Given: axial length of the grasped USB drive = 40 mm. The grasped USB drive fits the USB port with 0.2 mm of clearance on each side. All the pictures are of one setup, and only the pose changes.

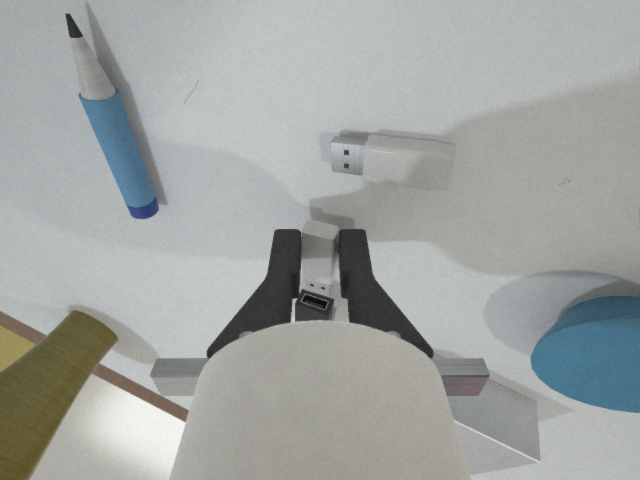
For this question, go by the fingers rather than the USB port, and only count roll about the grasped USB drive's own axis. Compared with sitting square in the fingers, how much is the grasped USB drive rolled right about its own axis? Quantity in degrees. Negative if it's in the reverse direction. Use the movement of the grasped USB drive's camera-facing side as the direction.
-18

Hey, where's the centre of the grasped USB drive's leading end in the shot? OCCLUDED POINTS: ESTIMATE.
(318, 290)

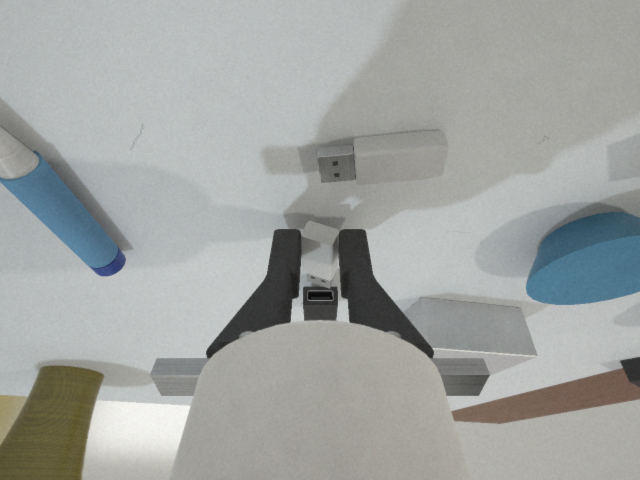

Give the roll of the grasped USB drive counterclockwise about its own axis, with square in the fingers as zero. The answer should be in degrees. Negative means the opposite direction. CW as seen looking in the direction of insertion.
-21

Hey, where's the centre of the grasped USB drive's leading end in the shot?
(319, 281)

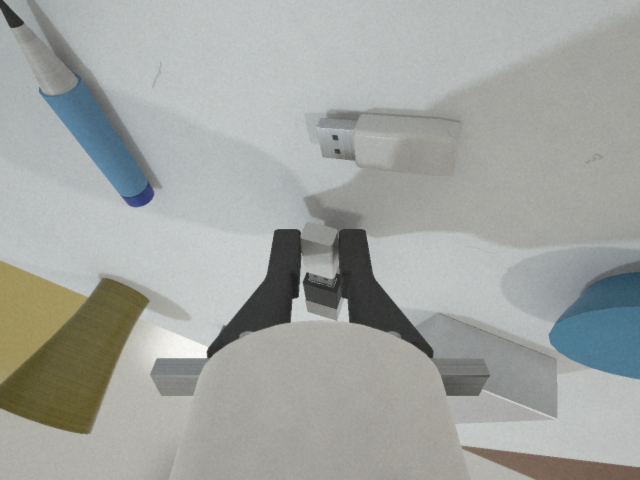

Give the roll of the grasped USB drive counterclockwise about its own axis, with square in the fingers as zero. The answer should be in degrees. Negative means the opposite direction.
-19

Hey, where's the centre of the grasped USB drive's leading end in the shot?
(322, 279)

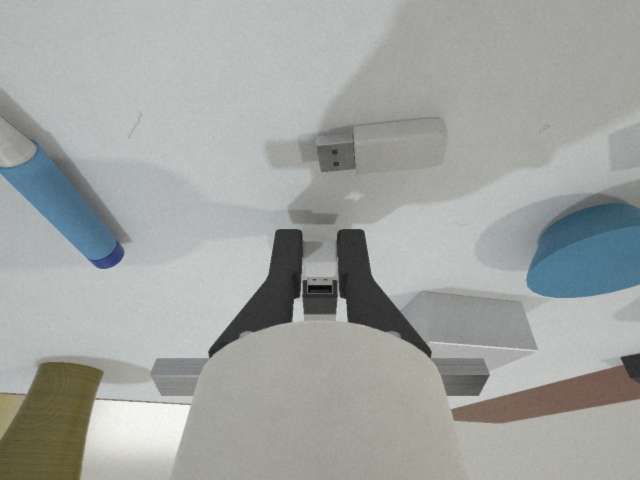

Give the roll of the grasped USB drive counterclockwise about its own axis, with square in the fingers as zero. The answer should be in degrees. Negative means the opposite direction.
0

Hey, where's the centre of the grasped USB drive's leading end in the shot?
(320, 281)
